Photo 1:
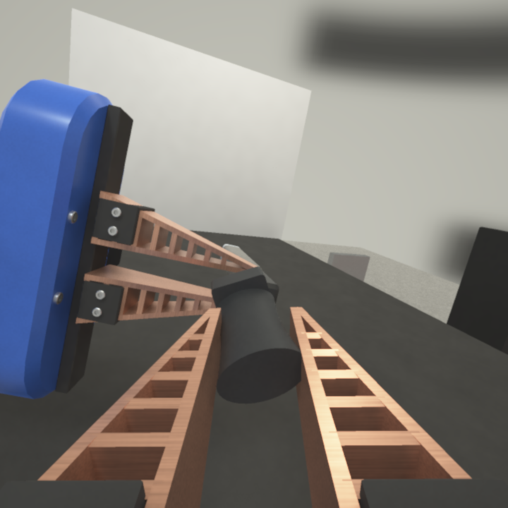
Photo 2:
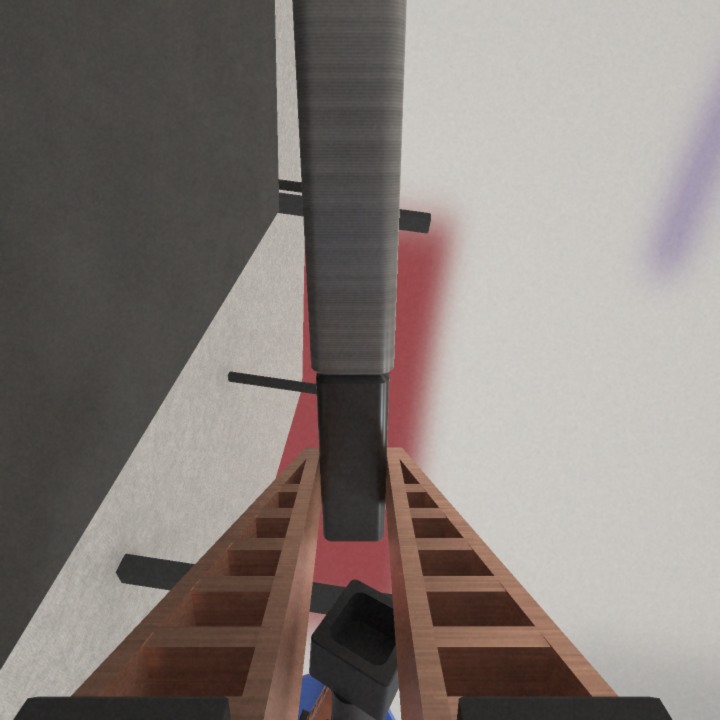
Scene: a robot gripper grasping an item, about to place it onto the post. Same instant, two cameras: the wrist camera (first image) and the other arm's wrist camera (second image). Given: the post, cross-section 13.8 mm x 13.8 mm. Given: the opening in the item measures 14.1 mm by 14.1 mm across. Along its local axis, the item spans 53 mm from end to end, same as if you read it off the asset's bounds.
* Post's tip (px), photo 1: (263, 298)
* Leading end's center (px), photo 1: (242, 295)
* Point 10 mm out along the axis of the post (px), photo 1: (268, 304)
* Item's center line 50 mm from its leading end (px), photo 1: (260, 368)
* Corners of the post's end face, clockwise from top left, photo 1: (255, 285), (276, 289), (271, 310), (250, 306)
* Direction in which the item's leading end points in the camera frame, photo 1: [-0.12, -0.21, 0.97]
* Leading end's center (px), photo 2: (368, 626)
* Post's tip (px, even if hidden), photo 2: (354, 524)
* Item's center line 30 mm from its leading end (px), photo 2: (357, 707)
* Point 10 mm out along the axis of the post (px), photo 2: (354, 555)
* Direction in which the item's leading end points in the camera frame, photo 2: [0.08, -0.91, -0.40]
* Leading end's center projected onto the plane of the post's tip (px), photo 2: (369, 571)
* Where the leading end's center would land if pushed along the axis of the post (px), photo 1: (236, 285)

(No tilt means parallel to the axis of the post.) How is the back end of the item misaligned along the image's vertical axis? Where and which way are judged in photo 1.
Tilted down

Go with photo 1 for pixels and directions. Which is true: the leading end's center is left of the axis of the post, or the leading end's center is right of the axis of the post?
Left

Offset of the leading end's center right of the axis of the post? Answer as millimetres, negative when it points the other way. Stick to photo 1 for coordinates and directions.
-11.9

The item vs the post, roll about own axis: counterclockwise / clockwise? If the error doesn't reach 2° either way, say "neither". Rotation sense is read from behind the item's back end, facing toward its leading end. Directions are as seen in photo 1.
Counterclockwise

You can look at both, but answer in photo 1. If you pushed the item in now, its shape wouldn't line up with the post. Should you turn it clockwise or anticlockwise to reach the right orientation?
Turn it clockwise.

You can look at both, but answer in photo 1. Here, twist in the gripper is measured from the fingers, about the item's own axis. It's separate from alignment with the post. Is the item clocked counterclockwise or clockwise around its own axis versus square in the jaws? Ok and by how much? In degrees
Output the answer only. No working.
Counterclockwise, 14°

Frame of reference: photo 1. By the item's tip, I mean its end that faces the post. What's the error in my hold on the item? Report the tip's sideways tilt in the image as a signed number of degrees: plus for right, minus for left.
3°

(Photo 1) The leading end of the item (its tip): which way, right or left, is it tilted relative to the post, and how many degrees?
Right, 3°

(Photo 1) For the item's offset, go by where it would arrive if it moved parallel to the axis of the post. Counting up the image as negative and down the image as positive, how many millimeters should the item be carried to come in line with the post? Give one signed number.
+6.3 mm

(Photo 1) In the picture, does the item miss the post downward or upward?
It misses upward in the picture.

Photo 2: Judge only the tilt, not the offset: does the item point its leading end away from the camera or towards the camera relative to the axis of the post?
Away

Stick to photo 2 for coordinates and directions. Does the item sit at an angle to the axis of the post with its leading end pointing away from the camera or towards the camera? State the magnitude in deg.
Away, 2°
